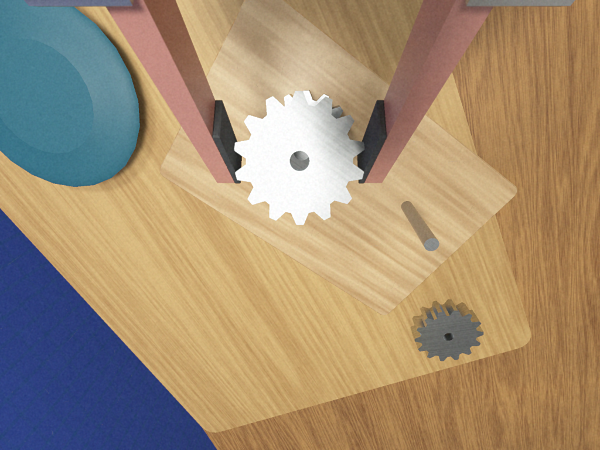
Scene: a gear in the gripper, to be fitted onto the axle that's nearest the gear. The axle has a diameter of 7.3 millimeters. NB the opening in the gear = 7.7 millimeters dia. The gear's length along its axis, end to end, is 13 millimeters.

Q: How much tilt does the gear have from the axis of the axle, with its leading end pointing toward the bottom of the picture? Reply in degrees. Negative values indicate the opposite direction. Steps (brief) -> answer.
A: Leading end at [299, 159]
10 mm back along its center line: [299, 160]
If it were straight, that would be at [297, 165]
The difference has a component of 4.7 px toward the top of the picture
At about 2.58 px/mm, that's 4.7 / 2.58 = 1.8 mm
Its back end leans asin(1.8 / 10) = 10° that way, so its leading end points toward the bottom of the picture
So: 10

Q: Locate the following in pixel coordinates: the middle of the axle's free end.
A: [301, 152]

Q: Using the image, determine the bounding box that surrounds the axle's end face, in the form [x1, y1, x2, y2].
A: [293, 144, 309, 160]

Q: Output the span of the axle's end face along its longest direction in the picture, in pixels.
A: 16

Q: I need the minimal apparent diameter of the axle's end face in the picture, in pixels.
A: 16

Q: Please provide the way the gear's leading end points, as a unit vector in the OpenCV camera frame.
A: [0.00, -0.24, 0.97]

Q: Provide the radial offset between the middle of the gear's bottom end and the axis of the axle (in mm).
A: 0.1
